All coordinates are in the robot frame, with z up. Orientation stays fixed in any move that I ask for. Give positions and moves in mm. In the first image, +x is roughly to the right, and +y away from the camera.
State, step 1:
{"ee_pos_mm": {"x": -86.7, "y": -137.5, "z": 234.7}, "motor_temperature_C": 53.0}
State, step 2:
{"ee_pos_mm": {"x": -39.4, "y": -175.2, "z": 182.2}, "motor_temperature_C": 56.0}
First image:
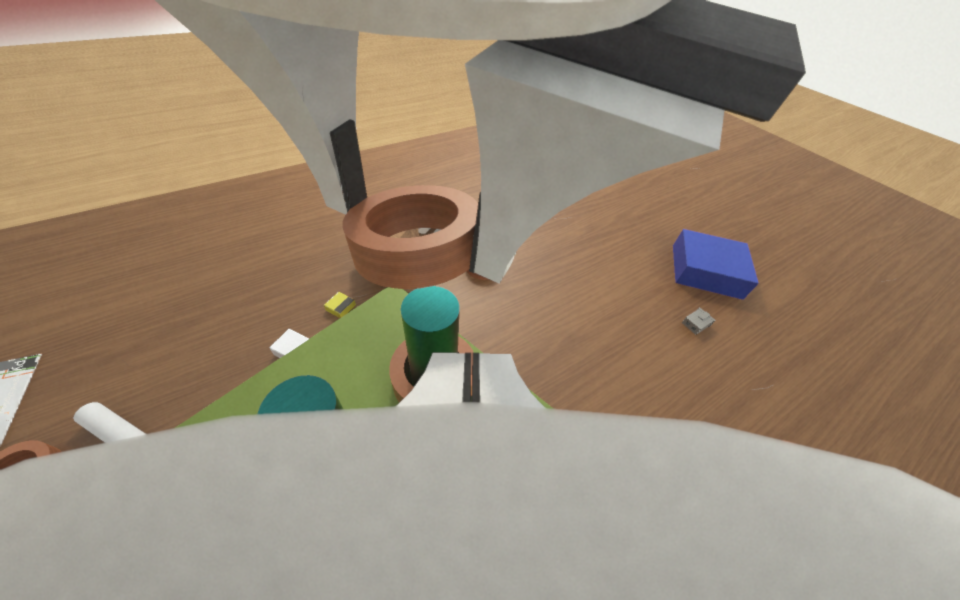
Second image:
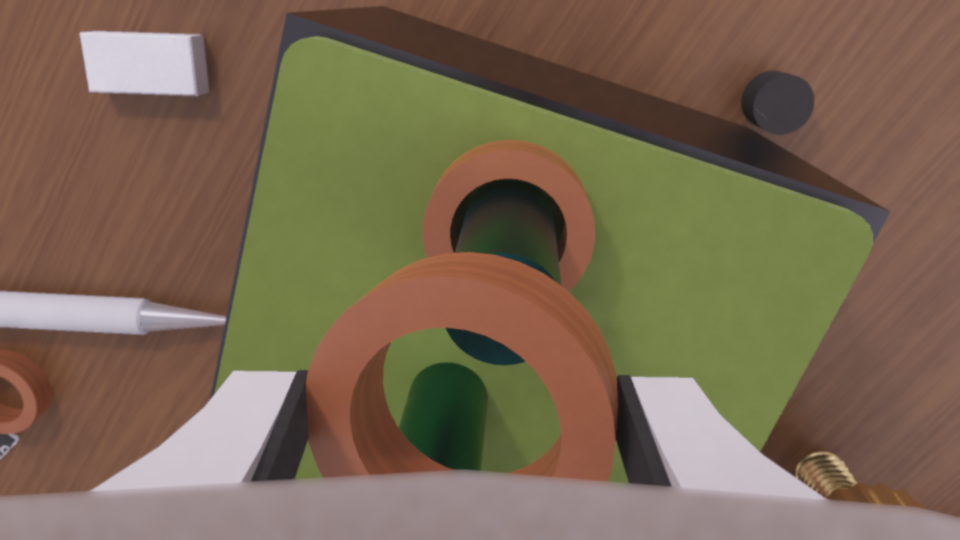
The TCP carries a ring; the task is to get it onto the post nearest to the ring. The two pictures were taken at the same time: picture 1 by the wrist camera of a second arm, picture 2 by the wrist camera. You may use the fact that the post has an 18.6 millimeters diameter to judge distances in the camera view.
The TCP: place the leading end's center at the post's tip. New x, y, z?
{"x": -37.1, "y": -176.6, "z": 159.0}

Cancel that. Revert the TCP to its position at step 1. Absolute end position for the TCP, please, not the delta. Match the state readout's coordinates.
{"x": -86.7, "y": -137.5, "z": 234.7}
